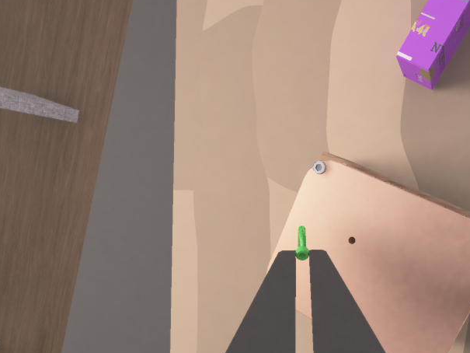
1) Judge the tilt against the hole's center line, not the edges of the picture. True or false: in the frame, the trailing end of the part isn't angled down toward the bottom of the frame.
False
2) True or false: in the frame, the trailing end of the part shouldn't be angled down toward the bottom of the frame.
True
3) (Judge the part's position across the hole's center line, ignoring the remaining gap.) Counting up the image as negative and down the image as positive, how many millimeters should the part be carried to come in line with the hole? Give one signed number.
+10.8 mm
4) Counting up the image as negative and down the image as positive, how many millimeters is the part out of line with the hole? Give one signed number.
-10.8 mm
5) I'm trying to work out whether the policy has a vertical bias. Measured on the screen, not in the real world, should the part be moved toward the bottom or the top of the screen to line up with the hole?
Bottom
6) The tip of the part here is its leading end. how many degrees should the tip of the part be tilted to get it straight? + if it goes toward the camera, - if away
+11°
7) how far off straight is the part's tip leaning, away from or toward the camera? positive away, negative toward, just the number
+11°
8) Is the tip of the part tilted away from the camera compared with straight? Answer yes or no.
yes
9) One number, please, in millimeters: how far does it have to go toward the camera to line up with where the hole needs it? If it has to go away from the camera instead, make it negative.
+10.1 mm
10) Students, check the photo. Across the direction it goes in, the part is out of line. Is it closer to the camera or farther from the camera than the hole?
Farther
